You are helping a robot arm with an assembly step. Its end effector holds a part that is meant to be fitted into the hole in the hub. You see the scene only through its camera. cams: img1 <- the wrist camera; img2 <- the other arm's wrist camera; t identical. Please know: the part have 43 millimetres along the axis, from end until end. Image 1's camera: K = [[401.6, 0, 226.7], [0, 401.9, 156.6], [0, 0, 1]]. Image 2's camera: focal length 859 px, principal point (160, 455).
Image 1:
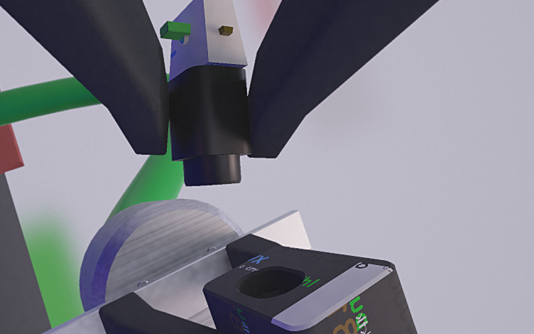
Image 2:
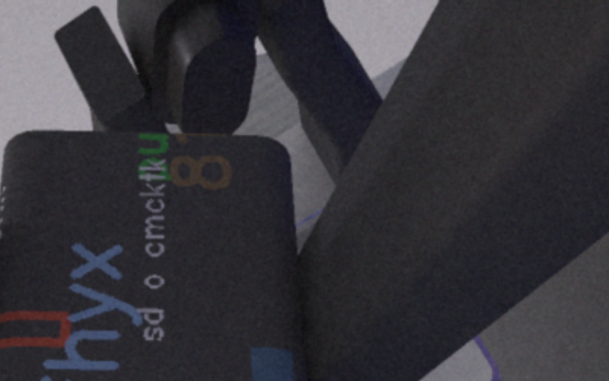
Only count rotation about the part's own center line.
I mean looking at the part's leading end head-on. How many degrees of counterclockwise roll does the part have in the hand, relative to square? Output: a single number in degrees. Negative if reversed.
-26
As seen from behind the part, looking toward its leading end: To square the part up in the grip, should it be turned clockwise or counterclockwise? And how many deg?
26 deg clockwise
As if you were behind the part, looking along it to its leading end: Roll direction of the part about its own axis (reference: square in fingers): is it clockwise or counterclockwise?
Counterclockwise
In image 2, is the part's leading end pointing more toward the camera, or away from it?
Toward
